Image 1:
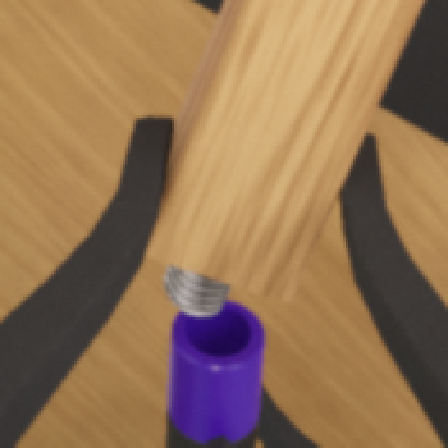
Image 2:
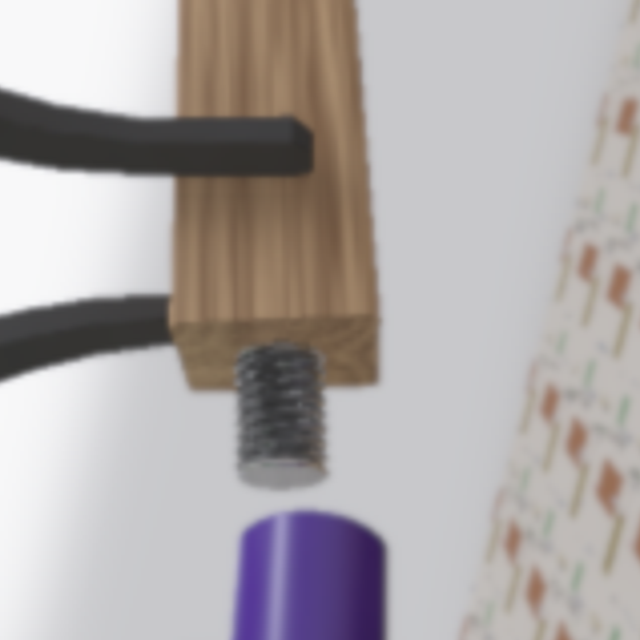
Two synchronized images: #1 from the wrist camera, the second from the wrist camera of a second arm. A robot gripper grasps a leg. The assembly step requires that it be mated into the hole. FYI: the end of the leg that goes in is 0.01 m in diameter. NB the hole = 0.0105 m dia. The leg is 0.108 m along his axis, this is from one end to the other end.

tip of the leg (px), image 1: (193, 290)
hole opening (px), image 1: (218, 330)
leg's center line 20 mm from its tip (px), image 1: (236, 190)
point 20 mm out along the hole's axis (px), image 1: (225, 222)
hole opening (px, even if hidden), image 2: (313, 546)
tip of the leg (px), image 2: (282, 478)
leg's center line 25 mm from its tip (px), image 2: (276, 260)
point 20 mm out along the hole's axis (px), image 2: (321, 380)
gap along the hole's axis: 10.2 mm
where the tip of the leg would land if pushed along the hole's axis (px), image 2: (277, 565)
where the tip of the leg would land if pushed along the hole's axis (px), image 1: (190, 345)
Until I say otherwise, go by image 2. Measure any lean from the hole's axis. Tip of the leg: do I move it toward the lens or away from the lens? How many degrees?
Toward the lens, 15°
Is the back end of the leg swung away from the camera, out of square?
No
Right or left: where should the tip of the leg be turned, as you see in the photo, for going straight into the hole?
left
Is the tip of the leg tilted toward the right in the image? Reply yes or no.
yes
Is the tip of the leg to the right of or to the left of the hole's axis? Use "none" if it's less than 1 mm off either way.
left
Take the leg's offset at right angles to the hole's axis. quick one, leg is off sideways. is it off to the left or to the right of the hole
to the left
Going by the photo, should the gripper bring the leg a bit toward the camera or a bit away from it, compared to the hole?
A bit toward the camera, 4.2 mm.
